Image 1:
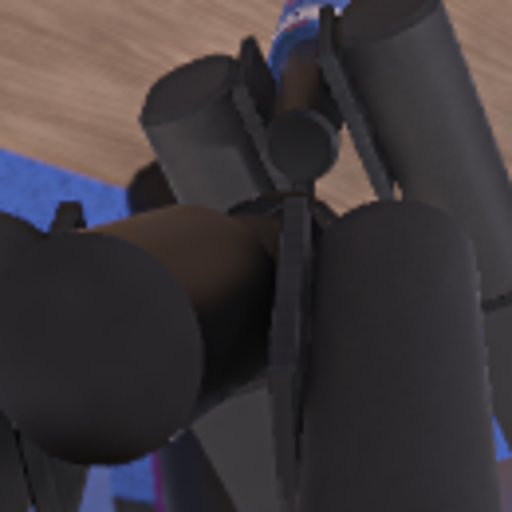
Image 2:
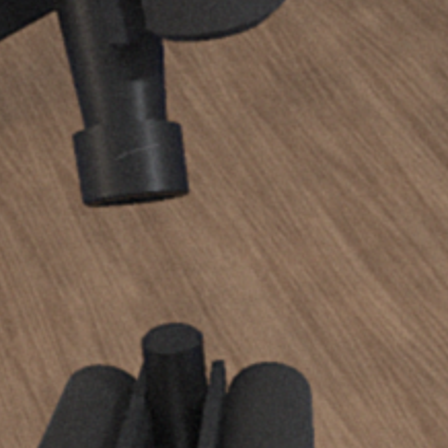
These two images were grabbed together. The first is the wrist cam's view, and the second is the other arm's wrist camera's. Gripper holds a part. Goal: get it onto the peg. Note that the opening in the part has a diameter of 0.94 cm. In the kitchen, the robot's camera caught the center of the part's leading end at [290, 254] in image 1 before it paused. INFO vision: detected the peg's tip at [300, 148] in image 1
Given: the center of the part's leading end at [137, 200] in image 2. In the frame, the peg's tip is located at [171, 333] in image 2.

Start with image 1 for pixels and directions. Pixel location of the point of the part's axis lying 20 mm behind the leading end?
[229, 283]
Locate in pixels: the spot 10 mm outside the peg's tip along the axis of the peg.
[294, 177]
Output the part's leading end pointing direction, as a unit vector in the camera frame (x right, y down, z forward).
[0.28, -0.12, 0.95]
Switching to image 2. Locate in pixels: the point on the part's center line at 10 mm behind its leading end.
[124, 116]
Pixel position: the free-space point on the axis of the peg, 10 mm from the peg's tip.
[164, 268]
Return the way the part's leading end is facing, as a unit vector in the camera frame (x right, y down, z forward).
[0.12, 0.98, 0.19]
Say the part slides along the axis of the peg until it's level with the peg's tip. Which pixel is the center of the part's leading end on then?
[155, 347]
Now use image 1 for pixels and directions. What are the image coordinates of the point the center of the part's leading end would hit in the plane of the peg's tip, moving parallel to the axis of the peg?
[301, 185]
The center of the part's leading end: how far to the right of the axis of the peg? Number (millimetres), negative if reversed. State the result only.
1
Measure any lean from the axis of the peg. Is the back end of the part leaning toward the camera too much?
Yes
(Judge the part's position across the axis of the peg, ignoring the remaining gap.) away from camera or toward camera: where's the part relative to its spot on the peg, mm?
away from camera, 4 mm
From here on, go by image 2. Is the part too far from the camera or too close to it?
Too close to the camera, by 4 mm.
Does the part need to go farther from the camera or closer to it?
Farther from the camera, by 4 mm.
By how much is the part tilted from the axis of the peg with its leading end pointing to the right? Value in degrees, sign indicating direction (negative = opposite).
1
